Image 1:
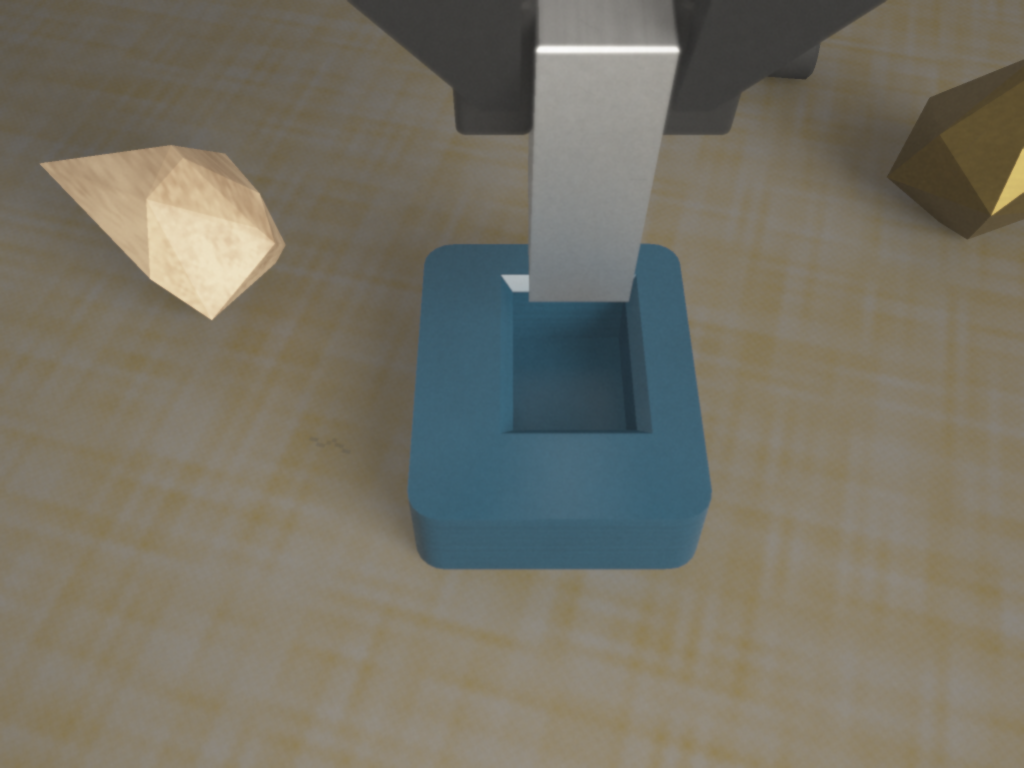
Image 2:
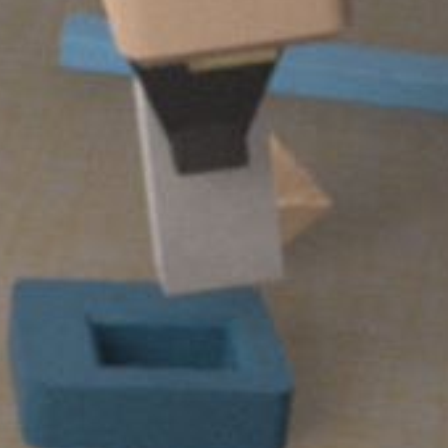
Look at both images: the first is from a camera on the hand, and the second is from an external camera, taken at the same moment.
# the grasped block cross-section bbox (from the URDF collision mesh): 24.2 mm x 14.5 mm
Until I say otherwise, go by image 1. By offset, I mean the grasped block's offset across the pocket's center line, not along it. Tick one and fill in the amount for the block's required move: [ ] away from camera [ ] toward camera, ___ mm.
Toward camera, 8.8 mm
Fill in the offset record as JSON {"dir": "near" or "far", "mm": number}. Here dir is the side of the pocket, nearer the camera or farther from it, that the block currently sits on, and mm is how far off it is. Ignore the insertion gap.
{"dir": "far", "mm": 8.8}
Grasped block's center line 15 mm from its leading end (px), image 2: (211, 206)
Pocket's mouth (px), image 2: (168, 340)
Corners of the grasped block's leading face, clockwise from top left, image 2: (155, 261), (270, 245), (283, 280), (165, 296)
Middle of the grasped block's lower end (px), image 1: (576, 233)
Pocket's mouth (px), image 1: (572, 349)
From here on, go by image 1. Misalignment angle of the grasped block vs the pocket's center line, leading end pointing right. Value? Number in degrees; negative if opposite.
-1
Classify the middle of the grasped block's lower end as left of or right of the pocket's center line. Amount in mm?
0.5 mm left
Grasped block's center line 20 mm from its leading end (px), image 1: (584, 147)
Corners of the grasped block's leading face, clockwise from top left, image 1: (527, 169), (620, 169), (628, 302), (529, 302)
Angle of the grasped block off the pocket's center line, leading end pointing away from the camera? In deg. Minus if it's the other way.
11
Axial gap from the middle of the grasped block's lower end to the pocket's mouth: 16.9 mm
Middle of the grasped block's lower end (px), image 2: (218, 270)
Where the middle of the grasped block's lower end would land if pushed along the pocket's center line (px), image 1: (571, 308)
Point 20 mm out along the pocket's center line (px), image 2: (177, 255)
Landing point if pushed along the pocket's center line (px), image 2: (210, 341)
